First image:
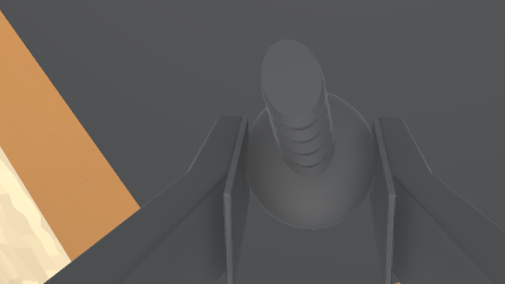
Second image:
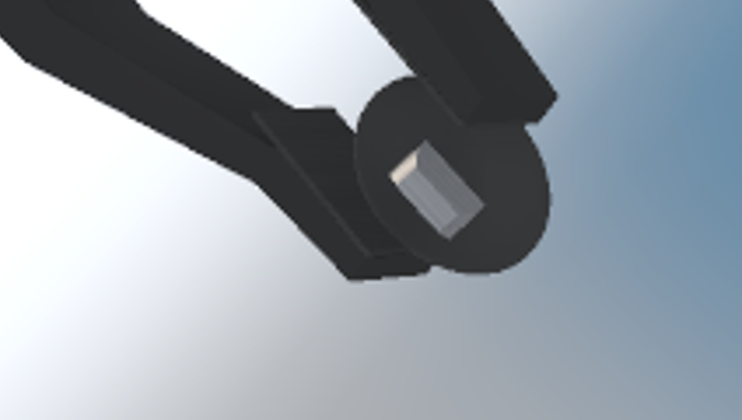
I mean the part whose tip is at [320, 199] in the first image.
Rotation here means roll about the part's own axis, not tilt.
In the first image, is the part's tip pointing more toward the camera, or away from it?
Away

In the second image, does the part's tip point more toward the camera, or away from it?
Toward

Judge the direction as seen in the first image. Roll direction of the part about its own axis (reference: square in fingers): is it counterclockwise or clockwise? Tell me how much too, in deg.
11 deg counterclockwise

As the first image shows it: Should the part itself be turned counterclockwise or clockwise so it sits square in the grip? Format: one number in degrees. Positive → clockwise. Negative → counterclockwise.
11
